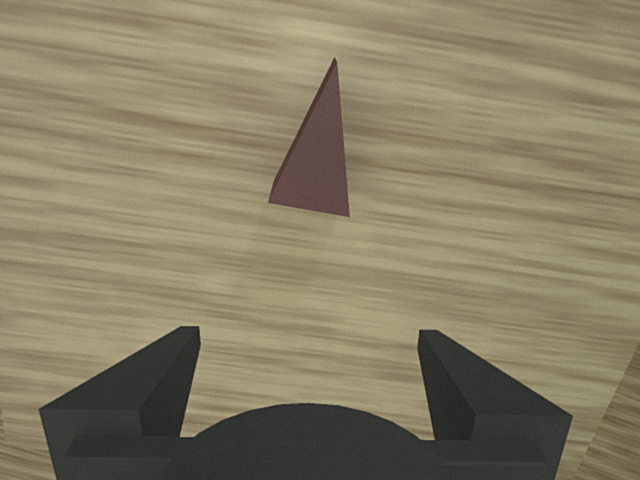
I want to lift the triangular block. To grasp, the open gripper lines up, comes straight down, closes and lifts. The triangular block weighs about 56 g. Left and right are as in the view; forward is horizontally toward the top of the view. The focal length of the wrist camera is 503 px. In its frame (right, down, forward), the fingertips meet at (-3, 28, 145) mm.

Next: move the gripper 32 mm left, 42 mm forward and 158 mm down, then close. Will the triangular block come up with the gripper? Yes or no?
No

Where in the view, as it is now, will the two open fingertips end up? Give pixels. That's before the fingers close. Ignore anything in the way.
(194, 103) and (311, 106)

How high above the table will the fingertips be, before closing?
5 mm

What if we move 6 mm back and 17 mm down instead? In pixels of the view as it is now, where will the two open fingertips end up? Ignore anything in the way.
(212, 321) and (407, 324)

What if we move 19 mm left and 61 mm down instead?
(183, 247) and (341, 250)
